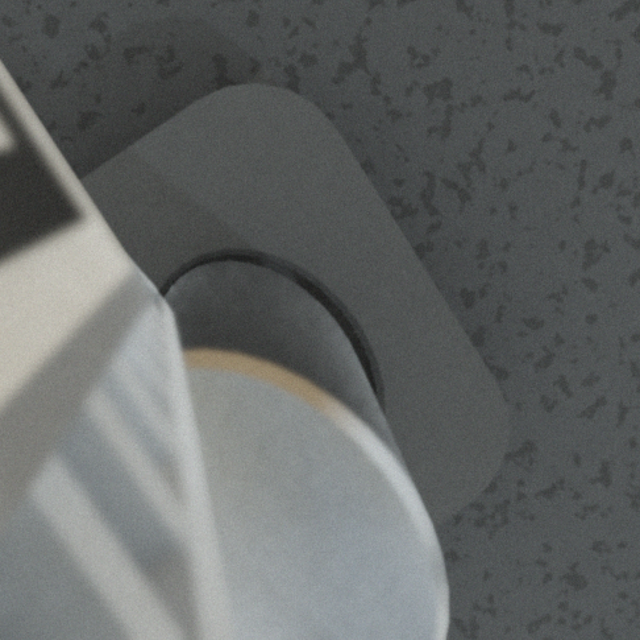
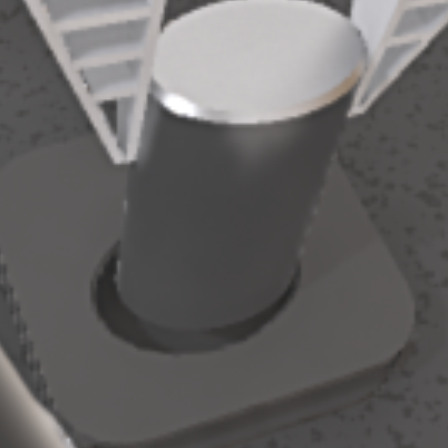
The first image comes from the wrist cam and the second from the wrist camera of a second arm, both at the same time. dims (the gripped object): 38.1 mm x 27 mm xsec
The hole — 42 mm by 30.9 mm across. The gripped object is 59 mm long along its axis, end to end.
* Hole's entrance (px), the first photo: (267, 382)
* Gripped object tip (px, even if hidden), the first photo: (263, 374)
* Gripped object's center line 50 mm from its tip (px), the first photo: (262, 513)
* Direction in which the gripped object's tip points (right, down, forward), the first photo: [-0.02, -0.15, 0.99]
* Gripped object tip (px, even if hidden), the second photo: (206, 273)
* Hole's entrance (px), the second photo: (195, 279)
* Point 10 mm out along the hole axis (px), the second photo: (199, 253)
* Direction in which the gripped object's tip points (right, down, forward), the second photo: [-0.07, 0.58, 0.81]
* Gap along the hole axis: 2 mm
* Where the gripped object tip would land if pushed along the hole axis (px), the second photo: (205, 278)
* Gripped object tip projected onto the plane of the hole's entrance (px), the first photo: (262, 370)

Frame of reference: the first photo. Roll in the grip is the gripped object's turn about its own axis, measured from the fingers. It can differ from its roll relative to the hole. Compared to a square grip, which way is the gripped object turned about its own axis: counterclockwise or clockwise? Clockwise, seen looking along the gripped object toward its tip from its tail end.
Counterclockwise

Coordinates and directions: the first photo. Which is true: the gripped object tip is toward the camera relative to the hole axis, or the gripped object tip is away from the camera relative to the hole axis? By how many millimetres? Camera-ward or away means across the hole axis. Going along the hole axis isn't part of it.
Toward, 2 mm

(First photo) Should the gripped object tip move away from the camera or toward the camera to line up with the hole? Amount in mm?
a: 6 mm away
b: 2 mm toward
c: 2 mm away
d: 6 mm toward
c

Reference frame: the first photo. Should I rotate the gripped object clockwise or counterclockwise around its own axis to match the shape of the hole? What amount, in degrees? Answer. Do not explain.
Clockwise, 4°

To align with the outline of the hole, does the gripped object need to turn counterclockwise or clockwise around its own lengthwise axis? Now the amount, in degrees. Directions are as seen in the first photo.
Clockwise, 4°

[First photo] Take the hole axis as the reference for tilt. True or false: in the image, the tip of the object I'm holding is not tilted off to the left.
True

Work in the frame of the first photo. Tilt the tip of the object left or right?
Left

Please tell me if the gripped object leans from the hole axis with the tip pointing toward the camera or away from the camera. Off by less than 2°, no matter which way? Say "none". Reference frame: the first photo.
Away

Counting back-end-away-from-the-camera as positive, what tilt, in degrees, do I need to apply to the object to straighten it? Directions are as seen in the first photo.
3 degrees

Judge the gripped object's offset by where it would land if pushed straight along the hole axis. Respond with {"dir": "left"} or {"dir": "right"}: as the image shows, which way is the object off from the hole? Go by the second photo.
{"dir": "right"}
